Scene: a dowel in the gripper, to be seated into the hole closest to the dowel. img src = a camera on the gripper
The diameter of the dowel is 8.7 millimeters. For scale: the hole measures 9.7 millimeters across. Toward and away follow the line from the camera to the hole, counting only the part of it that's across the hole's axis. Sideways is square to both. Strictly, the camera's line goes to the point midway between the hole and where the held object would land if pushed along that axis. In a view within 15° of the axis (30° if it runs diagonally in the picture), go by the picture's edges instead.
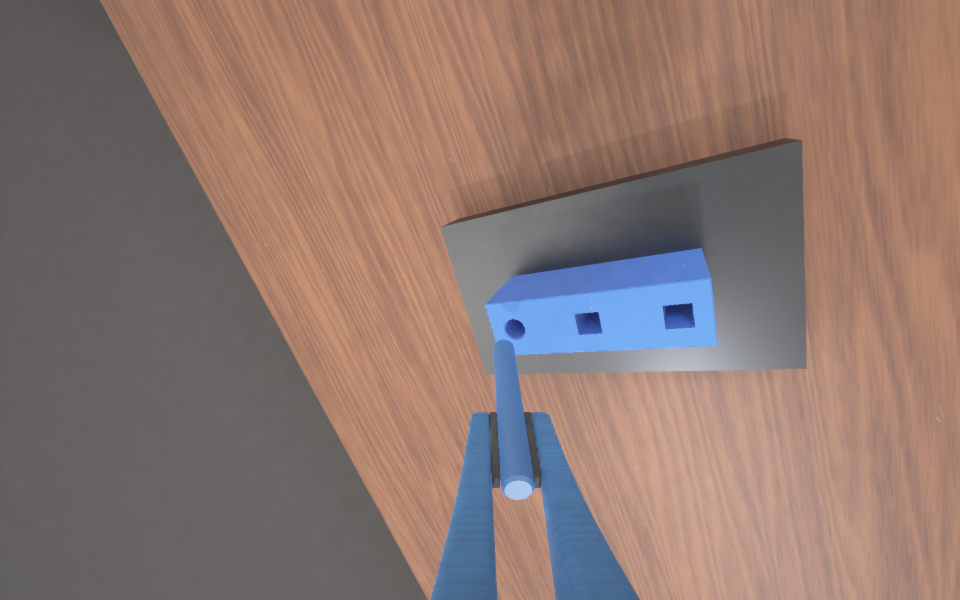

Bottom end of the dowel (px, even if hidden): [503, 347]
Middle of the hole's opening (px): [514, 329]
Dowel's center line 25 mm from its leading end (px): [507, 385]
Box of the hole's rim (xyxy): [504, 319, 524, 338]
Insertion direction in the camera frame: [0.40, -0.39, 0.83]
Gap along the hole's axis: 16.7 mm
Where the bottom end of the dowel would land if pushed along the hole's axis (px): [516, 329]
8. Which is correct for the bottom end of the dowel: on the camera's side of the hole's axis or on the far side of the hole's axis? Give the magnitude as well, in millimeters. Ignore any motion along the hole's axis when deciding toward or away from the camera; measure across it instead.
0.6 mm to the camera's side
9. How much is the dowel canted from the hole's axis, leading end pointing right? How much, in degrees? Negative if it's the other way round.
-21
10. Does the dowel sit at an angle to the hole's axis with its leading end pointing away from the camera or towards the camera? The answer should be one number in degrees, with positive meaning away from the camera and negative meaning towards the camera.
12
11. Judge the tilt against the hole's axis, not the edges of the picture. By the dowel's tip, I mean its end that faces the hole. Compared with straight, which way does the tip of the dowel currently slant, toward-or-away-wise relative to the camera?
Away from the camera
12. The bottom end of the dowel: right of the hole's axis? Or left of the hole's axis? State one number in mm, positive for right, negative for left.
0.6
